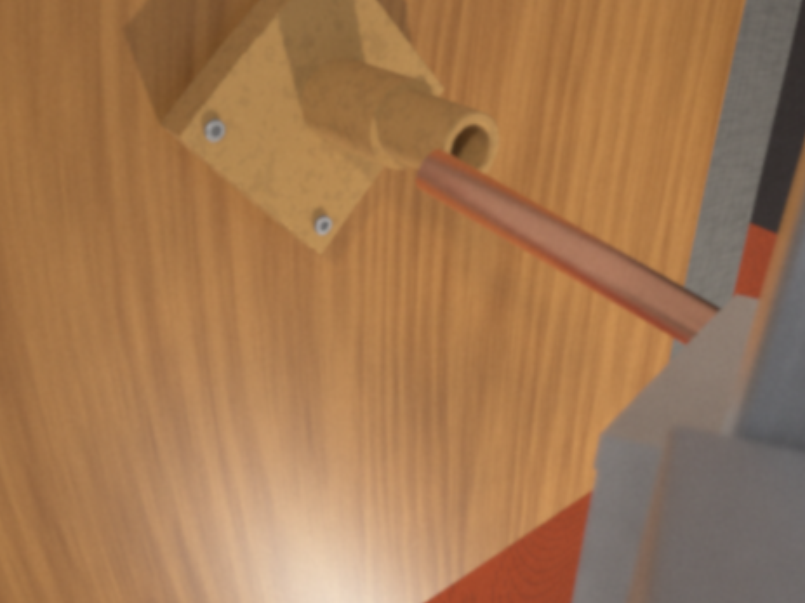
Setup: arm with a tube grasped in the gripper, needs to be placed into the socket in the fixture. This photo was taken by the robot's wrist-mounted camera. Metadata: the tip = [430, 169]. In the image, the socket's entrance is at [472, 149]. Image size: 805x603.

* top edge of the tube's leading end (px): [441, 149]
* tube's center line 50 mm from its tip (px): [680, 313]
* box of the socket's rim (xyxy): [451, 124, 491, 175]

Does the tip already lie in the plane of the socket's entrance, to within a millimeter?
no
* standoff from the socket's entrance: 4 mm
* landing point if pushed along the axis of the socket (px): [415, 162]
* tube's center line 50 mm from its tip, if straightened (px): [663, 271]
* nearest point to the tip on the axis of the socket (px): [487, 156]

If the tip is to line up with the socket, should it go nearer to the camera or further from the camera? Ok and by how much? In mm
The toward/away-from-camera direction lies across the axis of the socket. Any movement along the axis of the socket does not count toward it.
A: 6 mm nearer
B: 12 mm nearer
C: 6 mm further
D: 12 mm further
D

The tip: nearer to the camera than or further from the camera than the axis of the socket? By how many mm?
nearer, 12 mm

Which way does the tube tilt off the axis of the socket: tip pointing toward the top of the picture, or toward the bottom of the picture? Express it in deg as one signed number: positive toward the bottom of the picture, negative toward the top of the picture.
-6

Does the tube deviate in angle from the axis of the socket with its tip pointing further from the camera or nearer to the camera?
nearer

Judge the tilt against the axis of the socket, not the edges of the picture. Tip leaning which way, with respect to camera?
Toward the camera.
